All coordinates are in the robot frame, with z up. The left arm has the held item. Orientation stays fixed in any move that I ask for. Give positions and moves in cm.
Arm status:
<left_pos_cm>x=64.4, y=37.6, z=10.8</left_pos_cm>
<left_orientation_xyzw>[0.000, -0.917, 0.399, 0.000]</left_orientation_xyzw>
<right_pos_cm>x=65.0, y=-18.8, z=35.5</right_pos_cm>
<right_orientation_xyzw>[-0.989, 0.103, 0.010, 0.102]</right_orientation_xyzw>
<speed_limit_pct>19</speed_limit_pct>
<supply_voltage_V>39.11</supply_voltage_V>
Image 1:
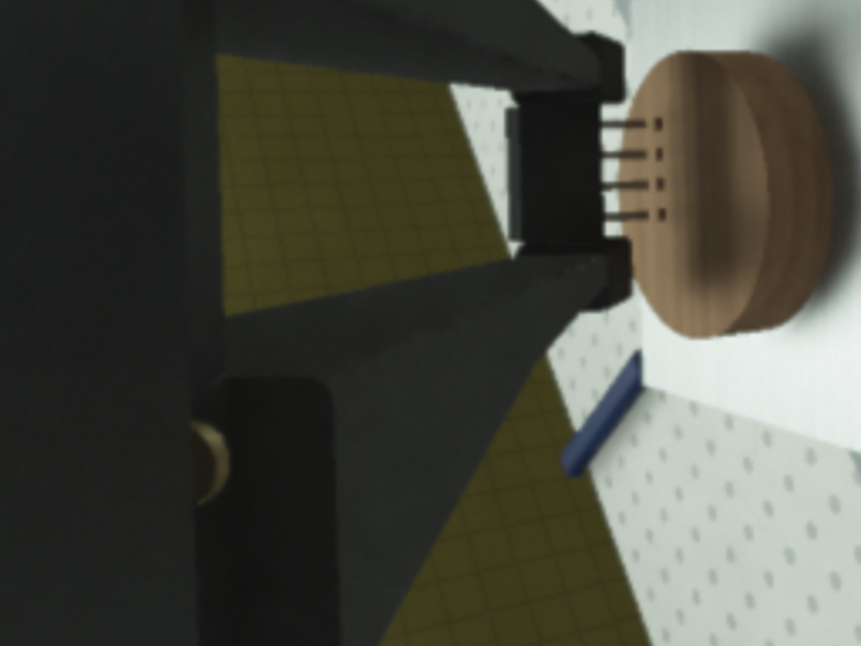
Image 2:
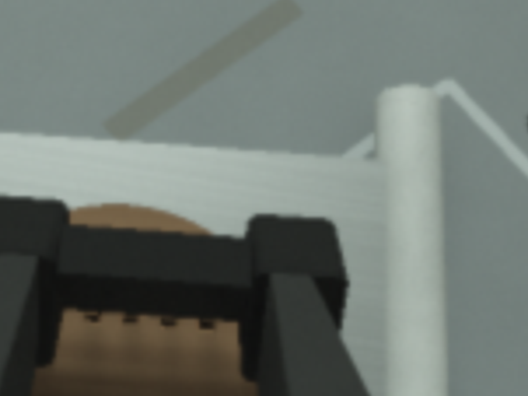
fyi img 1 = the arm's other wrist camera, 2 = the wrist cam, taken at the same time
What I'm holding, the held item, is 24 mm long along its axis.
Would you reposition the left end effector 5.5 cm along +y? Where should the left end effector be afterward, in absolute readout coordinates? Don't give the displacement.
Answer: x=64.4, y=43.1, z=10.8
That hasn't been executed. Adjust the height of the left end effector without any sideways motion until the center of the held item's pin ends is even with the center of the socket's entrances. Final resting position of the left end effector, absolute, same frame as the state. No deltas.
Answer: x=64.4, y=37.6, z=10.5
